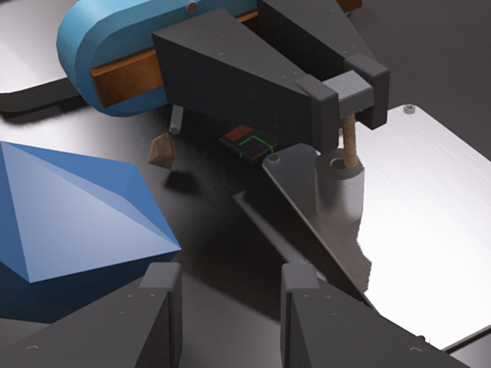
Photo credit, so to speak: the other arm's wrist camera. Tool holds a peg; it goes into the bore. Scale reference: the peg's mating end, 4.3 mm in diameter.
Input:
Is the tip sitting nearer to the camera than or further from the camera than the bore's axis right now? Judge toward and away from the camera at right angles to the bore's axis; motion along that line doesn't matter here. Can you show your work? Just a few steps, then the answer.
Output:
Tip at (350, 164), bore at (339, 163)
Gap along the axis ≈ 3.4 mm
Pushed straight in, it lands at (350, 172)
Its miss has a component of 8.5 px nearer to the camera
Scale that way ≈ 1.82 px/mm
Offset = 8.5 / 1.82 = 4.7 mm
=> Nearer
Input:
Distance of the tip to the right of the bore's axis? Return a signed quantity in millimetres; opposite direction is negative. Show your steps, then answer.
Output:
Tip at (350, 164), bore at (339, 163)
Gap along the axis ≈ 3.4 mm
Pushed straight in, it lands at (350, 172)
Its miss has a component of 11.1 px to the right
Scale that way ≈ 2.86 px/mm
Offset = 11.1 / 2.86 = 3.9 mm
=> 3.9
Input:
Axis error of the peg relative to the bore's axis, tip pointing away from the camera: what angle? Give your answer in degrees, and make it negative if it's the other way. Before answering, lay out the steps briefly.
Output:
If it were straight, the peg would be seen about 50° from end-on
It's seen about 47° from end-on
Its rear end leans 50 - 47 = 3° nearer to the camera, so its tip points further from the camera
=> 3
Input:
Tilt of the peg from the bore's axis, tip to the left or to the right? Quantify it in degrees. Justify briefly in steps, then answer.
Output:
Tip at (350, 164)
30 mm back along its center line: (346, 94)
If it were straight, that would be at (351, 90)
The difference has a component of 5.3 px to the left
At about 3.26 px/mm, that's 5.3 / 3.26 = 1.6 mm
Its rear end leans asin(1.6 / 30) = 3° that way, so its tip points to the right
=> Right, 3°
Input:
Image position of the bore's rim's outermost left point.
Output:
(331, 163)
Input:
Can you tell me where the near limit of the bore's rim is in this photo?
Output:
(339, 168)
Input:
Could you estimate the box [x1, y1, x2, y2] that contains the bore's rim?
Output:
[331, 158, 348, 168]
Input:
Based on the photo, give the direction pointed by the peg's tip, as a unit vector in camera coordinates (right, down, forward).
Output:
[0.16, 0.71, 0.69]
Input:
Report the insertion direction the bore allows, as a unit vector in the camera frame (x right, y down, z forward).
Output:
[0.10, 0.74, 0.66]
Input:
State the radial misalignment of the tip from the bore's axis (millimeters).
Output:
6.1 mm
